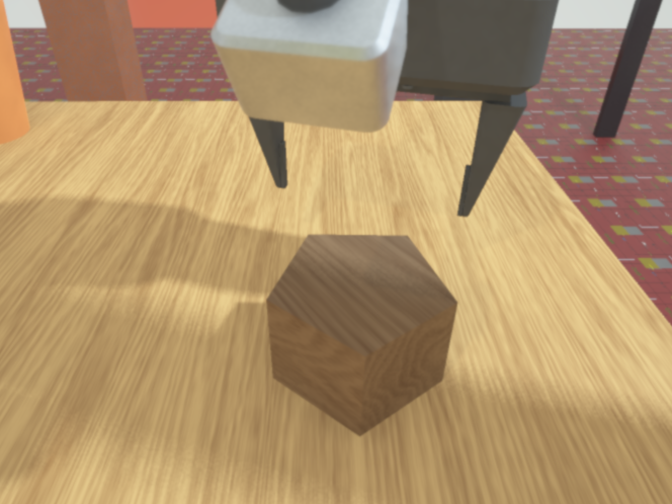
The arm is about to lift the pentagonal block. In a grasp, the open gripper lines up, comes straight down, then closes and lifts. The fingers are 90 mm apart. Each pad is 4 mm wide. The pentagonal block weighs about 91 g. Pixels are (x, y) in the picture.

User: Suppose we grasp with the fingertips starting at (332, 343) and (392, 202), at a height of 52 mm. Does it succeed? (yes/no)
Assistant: no
